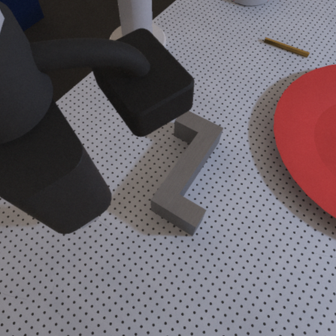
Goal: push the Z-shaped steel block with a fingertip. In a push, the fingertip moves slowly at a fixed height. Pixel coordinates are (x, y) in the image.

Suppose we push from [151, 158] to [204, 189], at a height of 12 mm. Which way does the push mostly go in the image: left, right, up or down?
right

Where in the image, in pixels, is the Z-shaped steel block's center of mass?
[188, 168]

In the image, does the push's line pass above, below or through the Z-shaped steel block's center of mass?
Below it

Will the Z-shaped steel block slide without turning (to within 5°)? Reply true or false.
false
